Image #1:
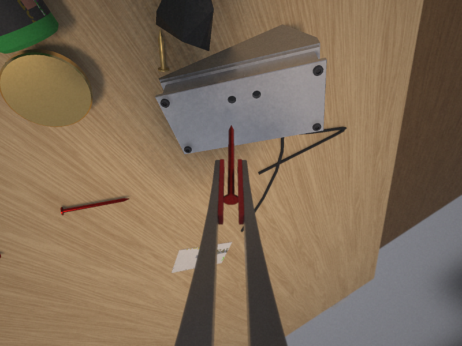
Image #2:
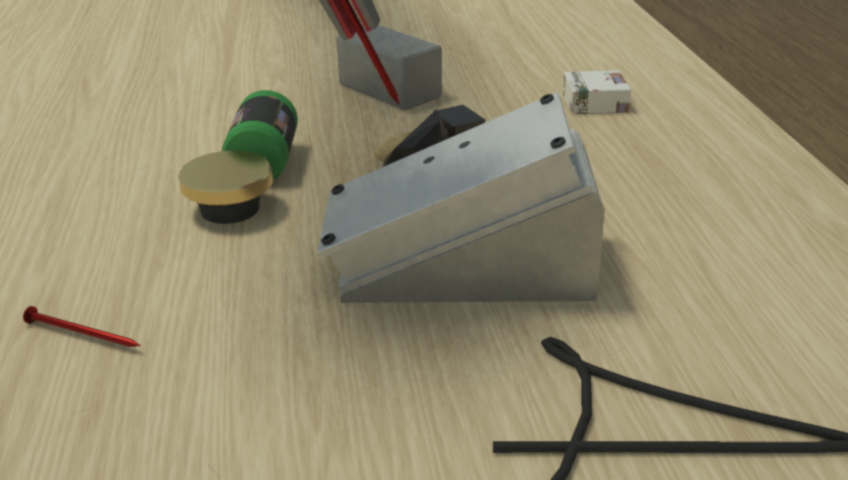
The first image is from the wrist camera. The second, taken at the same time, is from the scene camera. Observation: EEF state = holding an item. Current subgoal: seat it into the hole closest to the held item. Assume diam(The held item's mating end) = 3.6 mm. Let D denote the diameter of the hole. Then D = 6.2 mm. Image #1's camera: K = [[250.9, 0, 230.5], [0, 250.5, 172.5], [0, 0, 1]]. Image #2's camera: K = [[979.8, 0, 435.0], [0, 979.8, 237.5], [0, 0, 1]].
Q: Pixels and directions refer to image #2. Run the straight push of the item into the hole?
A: Yes. It's lined up and straight, so push it straight in.
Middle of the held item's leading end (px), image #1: (231, 125)
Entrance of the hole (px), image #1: (231, 99)
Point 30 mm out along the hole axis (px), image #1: (231, 125)
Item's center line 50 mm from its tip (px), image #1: (231, 186)
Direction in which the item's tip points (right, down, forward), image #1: [0.00, -0.74, 0.67]
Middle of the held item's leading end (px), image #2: (399, 104)
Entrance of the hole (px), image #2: (428, 159)
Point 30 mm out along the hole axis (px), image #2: (399, 104)
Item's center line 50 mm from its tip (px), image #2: (346, 3)
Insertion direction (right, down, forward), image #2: [0.43, 0.78, 0.45]
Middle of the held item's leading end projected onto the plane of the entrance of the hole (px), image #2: (428, 160)
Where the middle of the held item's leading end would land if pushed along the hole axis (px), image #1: (231, 99)
